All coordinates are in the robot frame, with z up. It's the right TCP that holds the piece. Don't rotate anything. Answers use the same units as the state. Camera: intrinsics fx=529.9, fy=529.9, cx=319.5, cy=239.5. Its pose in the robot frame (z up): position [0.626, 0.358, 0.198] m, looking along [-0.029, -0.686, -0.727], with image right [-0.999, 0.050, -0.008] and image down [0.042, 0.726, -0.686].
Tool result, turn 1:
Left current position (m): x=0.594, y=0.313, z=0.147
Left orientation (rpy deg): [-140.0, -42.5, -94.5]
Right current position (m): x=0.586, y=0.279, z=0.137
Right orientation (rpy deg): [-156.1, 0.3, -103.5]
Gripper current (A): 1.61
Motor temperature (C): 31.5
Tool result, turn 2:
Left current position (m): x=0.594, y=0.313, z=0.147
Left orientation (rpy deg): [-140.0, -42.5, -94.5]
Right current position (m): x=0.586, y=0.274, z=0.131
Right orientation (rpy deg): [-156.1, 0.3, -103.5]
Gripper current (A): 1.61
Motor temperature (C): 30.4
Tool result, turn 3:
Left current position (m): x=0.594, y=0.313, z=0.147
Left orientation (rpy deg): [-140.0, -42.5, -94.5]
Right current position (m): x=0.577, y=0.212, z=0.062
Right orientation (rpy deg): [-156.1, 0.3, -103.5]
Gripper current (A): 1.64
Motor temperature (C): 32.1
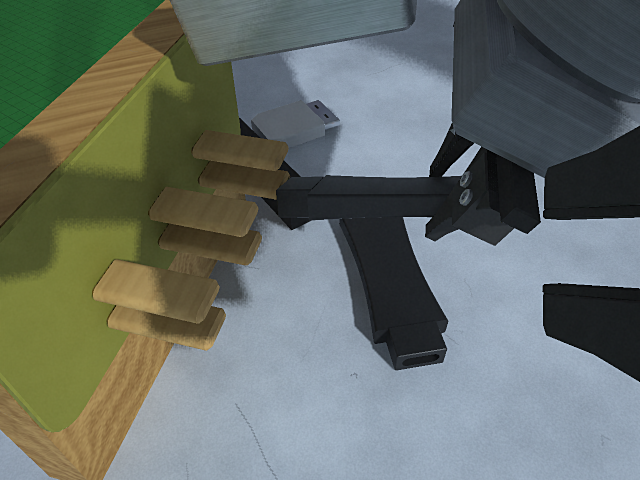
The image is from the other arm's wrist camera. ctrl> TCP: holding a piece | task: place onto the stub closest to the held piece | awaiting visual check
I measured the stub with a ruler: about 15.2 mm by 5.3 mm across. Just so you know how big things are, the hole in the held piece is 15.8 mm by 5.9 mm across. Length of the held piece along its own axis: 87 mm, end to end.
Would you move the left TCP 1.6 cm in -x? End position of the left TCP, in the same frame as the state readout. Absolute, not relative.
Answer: x=0.578, y=0.313, z=0.147

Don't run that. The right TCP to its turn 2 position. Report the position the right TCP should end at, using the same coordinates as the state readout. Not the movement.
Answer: x=0.586, y=0.274, z=0.131
